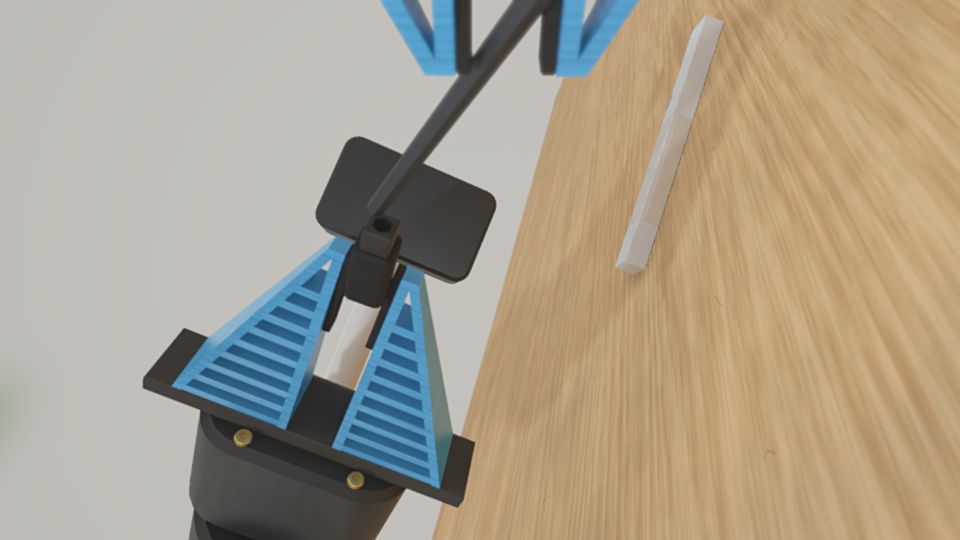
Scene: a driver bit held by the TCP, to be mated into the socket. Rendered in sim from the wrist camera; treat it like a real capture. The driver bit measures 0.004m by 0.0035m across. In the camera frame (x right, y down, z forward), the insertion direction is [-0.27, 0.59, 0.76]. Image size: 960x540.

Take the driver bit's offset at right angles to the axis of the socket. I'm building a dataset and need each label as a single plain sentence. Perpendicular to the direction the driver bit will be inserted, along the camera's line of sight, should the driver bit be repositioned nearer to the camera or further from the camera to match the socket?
It should be repositioned nearer to the camera.
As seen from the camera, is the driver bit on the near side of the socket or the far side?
far
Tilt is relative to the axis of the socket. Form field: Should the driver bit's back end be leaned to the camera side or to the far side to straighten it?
The back end should be leaned 13° to the far side.
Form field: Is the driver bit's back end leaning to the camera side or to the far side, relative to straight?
The back end leans 13° to the camera side.
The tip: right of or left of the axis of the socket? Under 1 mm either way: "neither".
left
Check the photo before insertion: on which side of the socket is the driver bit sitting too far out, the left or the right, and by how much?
The left, 2.2 mm
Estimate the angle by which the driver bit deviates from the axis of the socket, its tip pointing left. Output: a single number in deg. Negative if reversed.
13
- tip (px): (374, 209)
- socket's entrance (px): (382, 224)
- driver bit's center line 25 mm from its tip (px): (421, 146)
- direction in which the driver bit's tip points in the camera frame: [-0.46, 0.34, 0.82]
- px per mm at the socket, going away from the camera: 3.5
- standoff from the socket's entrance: 3.2 mm
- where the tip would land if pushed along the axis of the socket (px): (372, 219)
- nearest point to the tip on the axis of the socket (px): (384, 214)
